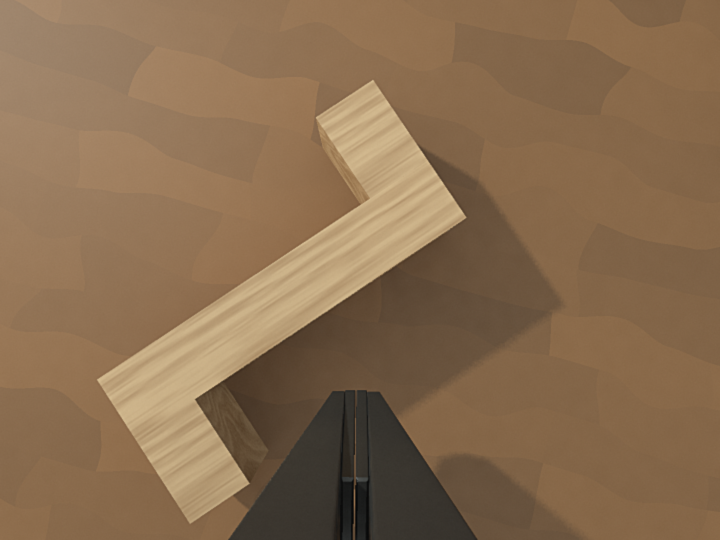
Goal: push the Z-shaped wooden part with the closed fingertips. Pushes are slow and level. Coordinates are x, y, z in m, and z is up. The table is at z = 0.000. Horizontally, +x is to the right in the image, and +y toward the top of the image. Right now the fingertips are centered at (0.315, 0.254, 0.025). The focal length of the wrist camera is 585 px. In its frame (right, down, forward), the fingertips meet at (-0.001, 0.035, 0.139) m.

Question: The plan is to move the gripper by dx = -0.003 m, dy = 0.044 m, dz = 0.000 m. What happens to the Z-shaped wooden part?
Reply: It slides, and turns counterclockwise by about 20° (seen from above).

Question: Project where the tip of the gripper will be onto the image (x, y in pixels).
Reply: (342, 231)

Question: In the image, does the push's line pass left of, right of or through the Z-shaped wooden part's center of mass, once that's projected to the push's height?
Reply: Right of it
